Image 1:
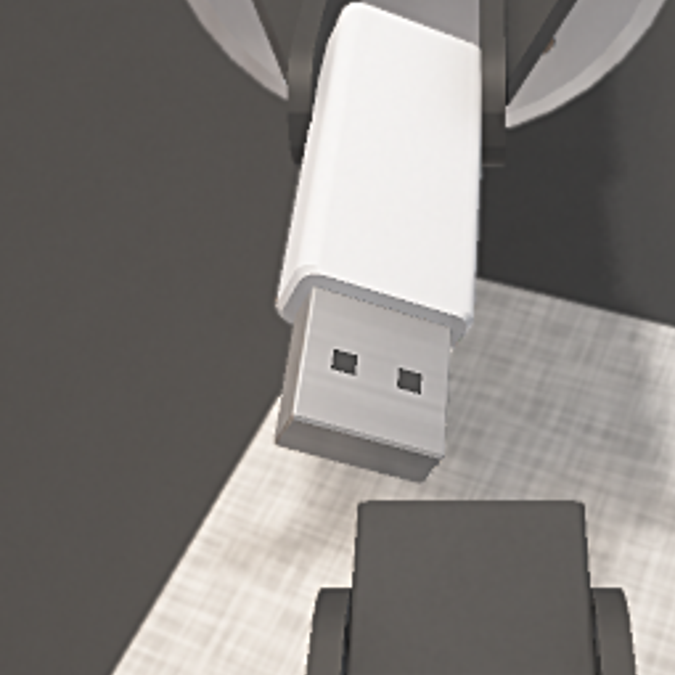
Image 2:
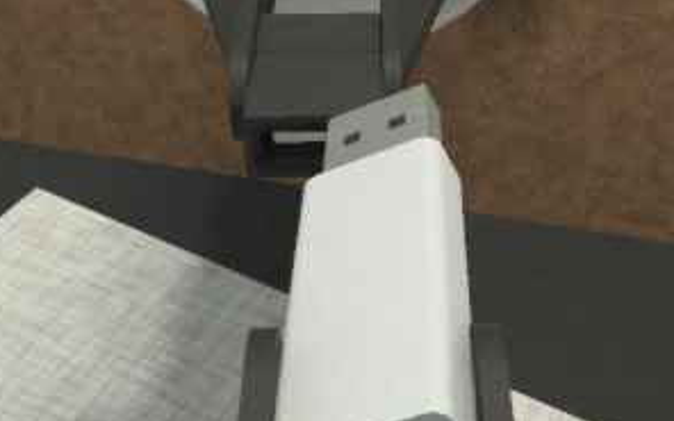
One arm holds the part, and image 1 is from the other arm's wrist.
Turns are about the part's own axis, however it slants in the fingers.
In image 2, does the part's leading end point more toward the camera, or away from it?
away
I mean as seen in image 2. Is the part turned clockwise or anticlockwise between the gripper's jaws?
anticlockwise
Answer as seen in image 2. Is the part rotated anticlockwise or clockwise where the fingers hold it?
anticlockwise
